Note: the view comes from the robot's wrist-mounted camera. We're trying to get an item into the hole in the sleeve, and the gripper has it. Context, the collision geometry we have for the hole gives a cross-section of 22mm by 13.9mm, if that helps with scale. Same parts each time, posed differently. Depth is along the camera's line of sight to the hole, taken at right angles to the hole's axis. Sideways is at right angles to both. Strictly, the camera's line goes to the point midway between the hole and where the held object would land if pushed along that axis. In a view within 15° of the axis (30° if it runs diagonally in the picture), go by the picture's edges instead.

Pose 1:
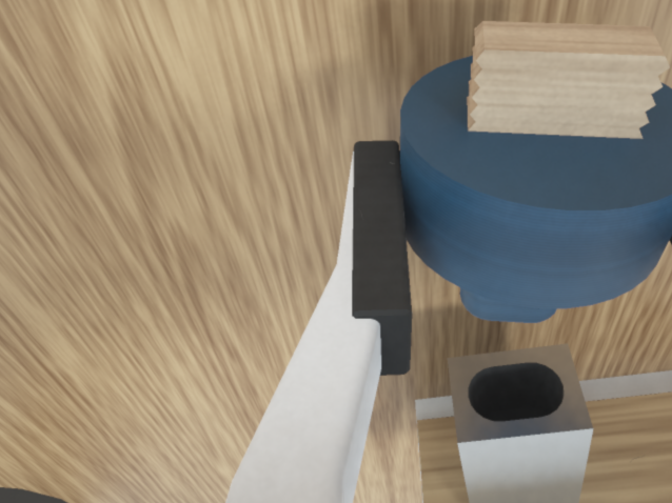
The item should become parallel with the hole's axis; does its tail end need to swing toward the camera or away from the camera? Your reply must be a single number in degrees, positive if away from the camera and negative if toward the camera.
-1
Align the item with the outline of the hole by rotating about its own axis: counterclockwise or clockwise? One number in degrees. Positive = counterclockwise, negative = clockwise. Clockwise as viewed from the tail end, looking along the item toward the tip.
7
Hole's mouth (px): [515, 390]
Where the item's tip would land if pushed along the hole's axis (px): [510, 375]
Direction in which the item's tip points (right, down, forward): [0.01, 0.71, 0.71]

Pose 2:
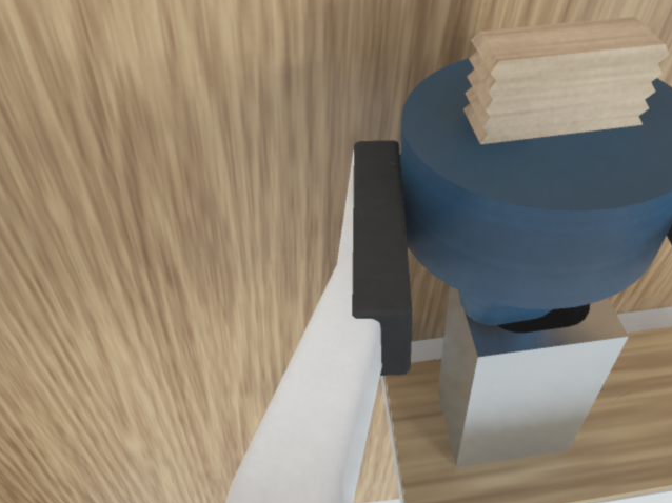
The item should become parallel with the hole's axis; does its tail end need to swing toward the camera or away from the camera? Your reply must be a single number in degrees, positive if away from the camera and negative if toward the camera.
0
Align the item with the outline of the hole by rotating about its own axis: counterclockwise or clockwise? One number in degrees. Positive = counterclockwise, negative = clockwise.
-2
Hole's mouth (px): [535, 301]
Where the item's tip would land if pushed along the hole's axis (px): [506, 302]
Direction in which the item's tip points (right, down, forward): [0.00, 0.71, 0.71]

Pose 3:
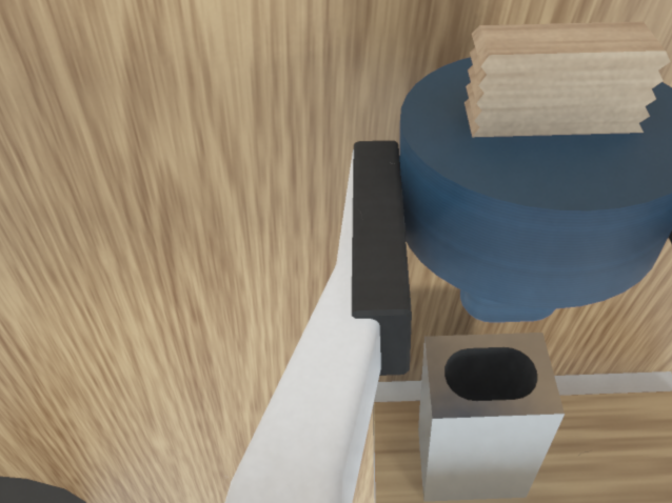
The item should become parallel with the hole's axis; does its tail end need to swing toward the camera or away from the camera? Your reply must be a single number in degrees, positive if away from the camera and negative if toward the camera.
0
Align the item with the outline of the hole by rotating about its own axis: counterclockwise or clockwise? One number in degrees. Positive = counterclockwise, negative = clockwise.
0
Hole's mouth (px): [490, 373]
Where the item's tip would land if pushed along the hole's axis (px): [490, 373]
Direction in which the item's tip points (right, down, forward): [0.01, 0.71, 0.71]

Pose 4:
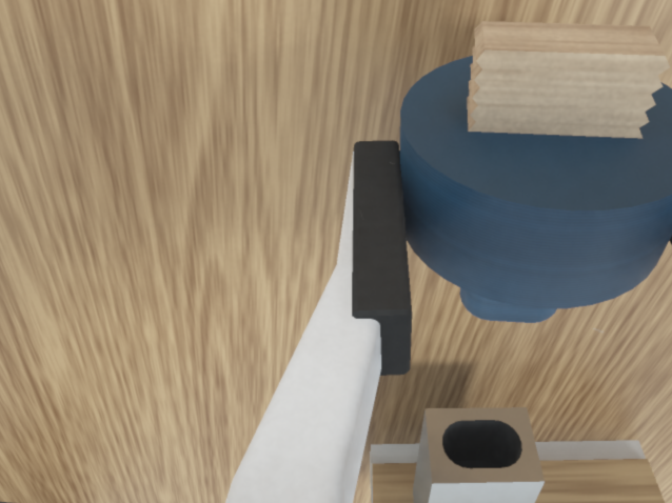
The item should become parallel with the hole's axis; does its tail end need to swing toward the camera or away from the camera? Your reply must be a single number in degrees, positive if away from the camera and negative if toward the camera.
5
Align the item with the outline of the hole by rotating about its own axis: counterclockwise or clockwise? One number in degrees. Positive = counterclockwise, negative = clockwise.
6
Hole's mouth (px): [482, 443]
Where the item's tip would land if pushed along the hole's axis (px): [467, 450]
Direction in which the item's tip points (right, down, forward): [0.01, 0.71, 0.71]

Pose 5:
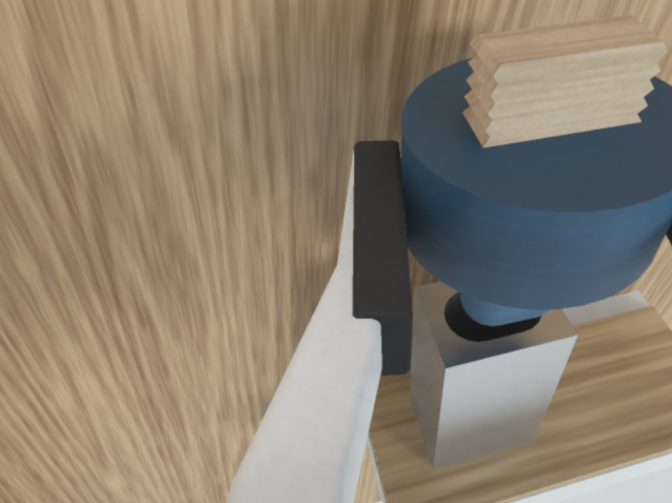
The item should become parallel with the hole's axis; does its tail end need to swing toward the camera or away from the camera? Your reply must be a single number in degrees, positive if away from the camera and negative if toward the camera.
0
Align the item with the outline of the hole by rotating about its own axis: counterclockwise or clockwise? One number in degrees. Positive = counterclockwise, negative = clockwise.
1
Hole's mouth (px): [493, 310]
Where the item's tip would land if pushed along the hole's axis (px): [500, 329]
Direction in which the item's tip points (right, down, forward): [0.00, 0.70, 0.71]

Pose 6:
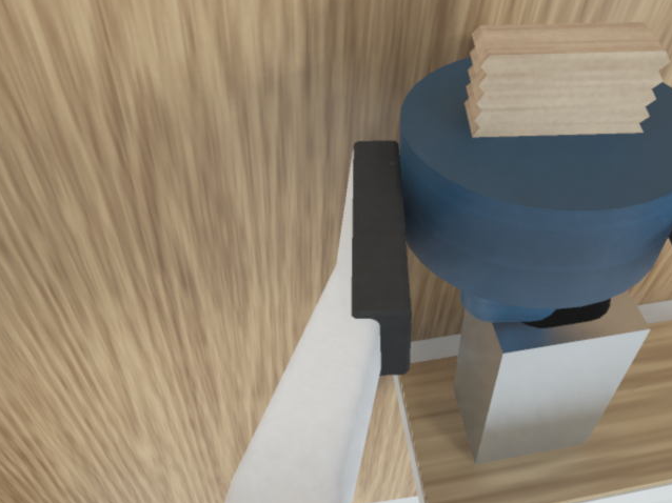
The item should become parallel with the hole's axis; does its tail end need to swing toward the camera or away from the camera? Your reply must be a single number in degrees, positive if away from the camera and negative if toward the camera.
0
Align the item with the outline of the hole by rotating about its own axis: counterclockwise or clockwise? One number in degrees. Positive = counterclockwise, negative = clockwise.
8
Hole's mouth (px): [556, 296]
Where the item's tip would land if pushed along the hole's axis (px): [507, 301]
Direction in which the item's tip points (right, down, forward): [0.01, 0.70, 0.71]

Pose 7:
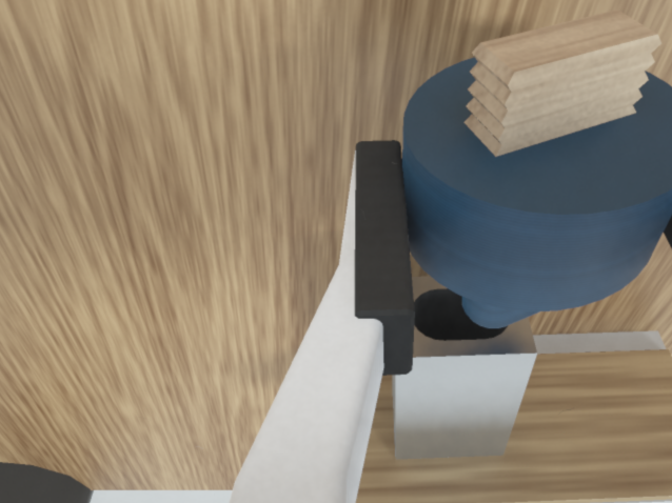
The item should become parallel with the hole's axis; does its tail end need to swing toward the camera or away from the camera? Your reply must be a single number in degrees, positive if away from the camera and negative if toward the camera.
0
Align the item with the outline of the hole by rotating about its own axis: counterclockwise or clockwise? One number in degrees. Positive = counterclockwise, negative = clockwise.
-23
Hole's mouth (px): [460, 313]
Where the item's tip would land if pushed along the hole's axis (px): [499, 332]
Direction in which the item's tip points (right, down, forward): [0.00, 0.70, 0.71]

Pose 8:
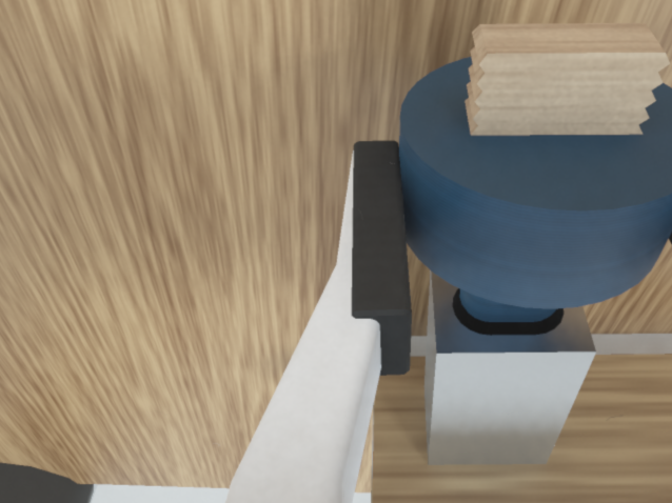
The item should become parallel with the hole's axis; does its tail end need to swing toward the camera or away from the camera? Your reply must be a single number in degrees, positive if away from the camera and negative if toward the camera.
0
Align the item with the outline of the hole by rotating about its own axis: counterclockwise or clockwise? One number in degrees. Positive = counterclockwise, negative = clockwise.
0
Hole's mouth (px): [507, 305]
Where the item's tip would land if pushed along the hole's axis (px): [507, 300]
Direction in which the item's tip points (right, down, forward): [0.01, 0.71, 0.71]
